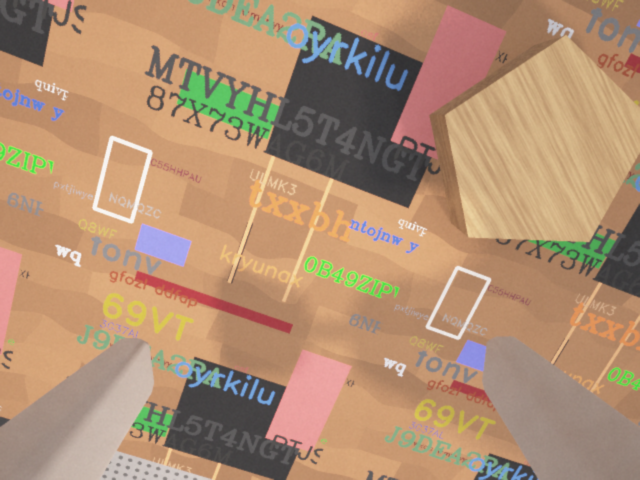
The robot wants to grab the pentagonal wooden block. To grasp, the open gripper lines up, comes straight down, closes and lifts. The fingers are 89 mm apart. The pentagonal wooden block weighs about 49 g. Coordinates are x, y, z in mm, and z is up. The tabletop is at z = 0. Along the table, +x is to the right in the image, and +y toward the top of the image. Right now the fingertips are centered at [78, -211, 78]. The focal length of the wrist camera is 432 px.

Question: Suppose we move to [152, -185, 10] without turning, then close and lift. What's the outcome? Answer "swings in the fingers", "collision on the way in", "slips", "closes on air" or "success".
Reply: success

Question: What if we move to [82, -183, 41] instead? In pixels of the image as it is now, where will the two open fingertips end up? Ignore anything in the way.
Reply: [197, 229] and [465, 228]

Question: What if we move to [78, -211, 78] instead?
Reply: [153, 365] and [487, 363]

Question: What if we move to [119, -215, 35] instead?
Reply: [308, 309] and [550, 307]

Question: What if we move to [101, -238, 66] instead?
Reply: [249, 421] and [535, 419]

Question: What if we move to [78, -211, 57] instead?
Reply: [175, 328] and [460, 326]

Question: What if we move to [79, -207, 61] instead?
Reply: [176, 323] and [469, 321]

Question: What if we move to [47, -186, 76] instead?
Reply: [21, 273] and [371, 271]
